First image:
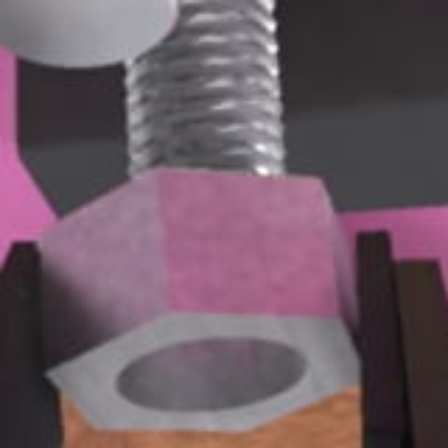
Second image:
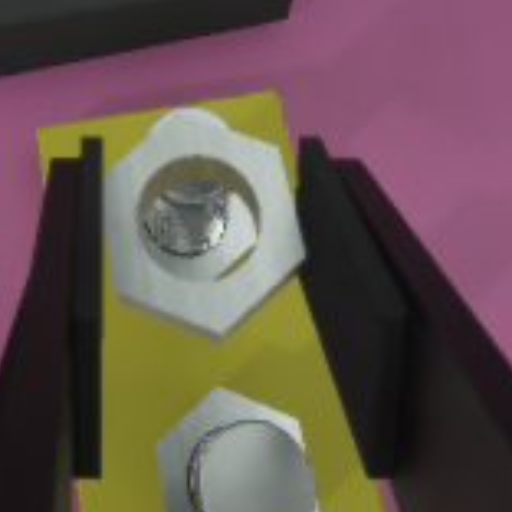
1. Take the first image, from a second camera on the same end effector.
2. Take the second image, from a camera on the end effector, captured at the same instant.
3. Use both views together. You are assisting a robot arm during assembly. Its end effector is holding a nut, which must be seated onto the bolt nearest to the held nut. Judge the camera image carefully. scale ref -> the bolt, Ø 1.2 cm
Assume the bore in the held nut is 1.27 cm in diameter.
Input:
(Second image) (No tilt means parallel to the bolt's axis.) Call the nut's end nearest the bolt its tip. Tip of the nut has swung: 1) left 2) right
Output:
2
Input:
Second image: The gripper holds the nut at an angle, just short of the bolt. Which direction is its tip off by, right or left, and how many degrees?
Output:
Right, 3.0 degrees
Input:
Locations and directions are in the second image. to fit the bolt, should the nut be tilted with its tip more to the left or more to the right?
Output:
left
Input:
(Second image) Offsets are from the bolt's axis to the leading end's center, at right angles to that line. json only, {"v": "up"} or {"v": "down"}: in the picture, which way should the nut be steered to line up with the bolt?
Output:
{"v": "up"}
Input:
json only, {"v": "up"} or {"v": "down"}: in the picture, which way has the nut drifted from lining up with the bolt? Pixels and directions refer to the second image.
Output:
{"v": "down"}
